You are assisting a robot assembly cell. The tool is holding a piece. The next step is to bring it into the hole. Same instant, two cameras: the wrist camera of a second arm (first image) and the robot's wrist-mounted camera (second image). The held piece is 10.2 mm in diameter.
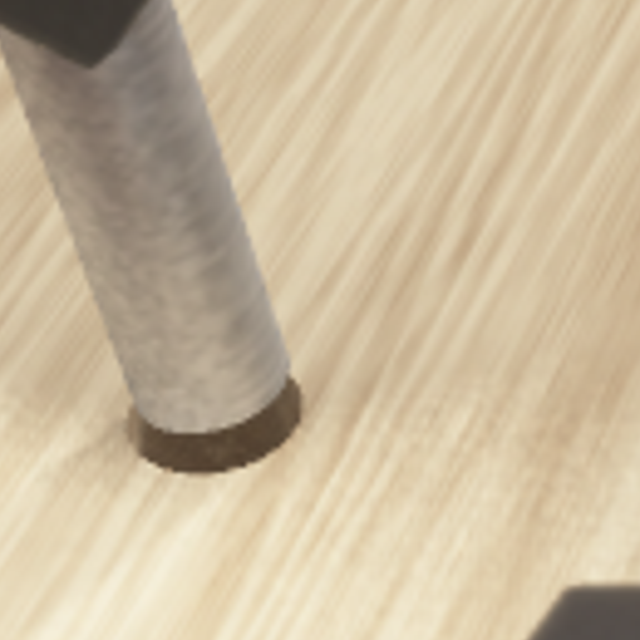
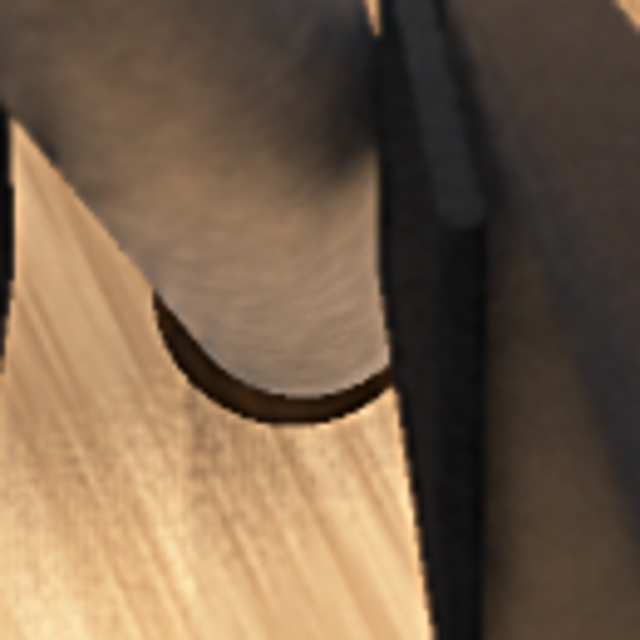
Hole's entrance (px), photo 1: (214, 413)
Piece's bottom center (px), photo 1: (211, 379)
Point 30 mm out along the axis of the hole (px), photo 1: (129, 34)
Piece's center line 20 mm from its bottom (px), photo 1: (124, 130)
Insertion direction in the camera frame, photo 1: [0.02, 0.73, 0.69]
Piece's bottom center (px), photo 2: (302, 266)
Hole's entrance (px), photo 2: (292, 285)
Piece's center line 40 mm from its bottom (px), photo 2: (193, 51)
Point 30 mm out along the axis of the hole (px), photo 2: (287, 91)
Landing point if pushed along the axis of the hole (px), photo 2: (302, 283)
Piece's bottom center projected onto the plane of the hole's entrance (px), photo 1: (219, 416)

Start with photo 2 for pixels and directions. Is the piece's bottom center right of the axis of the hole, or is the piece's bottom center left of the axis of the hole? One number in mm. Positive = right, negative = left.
0.4

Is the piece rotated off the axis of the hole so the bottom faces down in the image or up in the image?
Up

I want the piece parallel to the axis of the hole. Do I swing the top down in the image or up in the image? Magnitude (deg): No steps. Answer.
Up, 3°
